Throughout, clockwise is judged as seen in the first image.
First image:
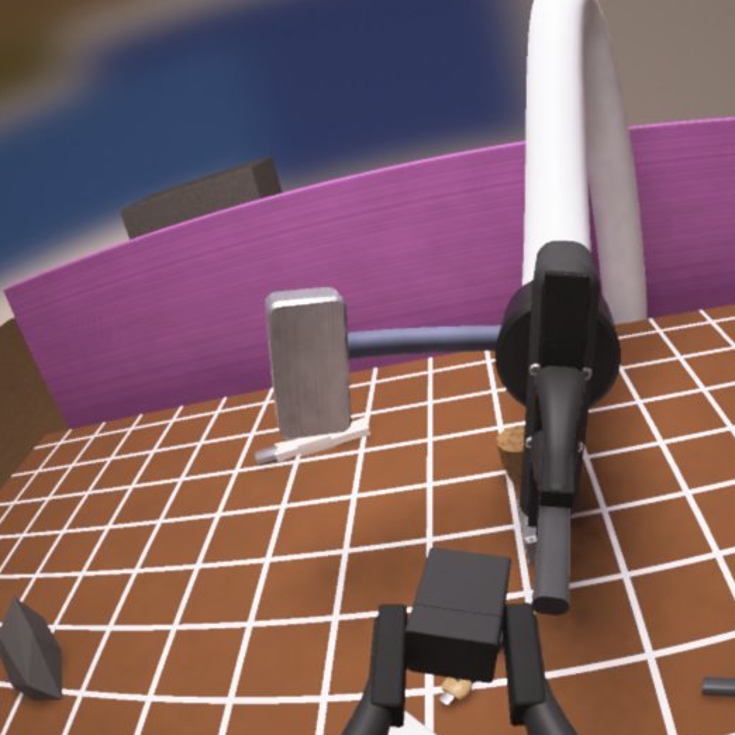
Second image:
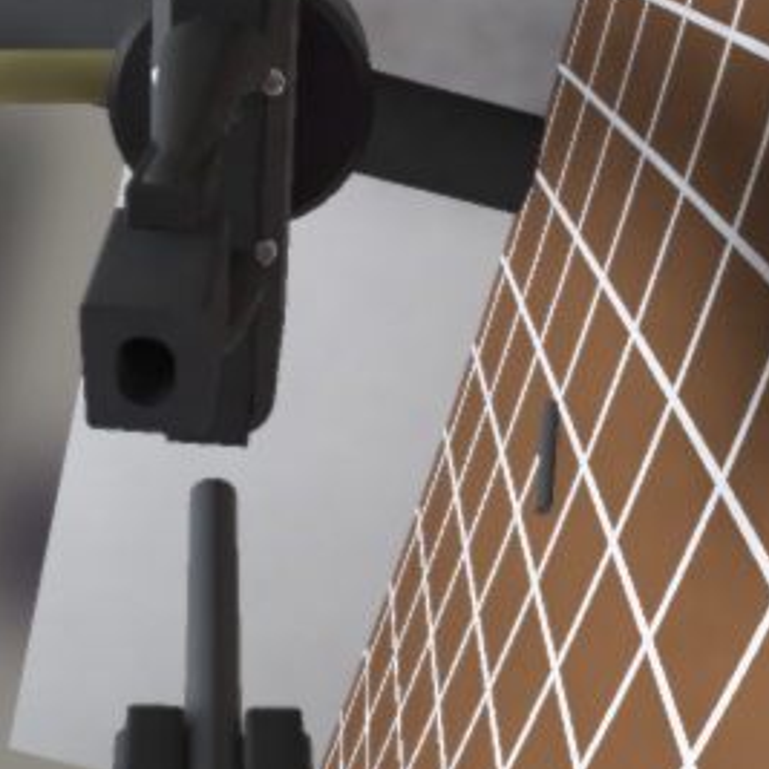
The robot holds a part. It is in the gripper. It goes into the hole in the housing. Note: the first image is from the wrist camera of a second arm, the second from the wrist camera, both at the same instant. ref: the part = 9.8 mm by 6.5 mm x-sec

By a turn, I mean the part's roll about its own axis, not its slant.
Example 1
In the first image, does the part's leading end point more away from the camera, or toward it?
toward
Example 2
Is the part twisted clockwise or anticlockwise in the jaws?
clockwise
